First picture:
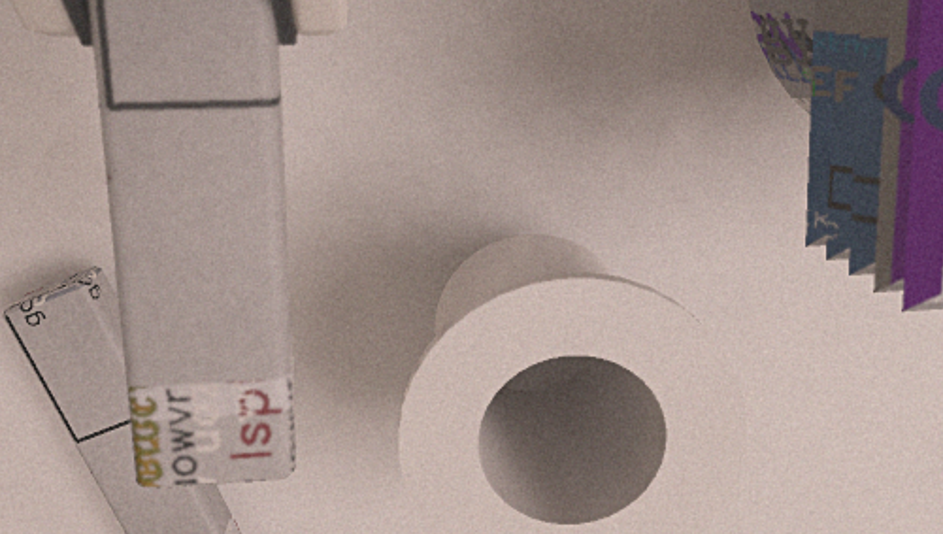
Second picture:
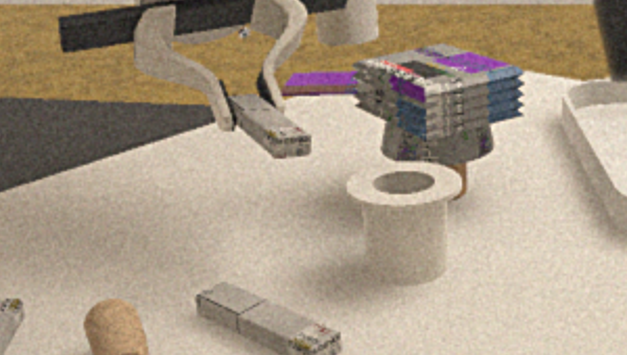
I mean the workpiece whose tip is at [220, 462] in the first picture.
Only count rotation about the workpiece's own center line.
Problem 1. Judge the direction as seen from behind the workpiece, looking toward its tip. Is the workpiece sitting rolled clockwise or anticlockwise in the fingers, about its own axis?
anticlockwise
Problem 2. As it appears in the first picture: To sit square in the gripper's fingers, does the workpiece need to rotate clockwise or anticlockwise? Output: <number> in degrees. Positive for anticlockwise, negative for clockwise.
-6
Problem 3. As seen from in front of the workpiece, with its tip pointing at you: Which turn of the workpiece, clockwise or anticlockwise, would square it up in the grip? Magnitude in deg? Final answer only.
anticlockwise, 6°
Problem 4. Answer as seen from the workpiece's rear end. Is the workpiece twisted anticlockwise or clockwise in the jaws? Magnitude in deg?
anticlockwise, 6°
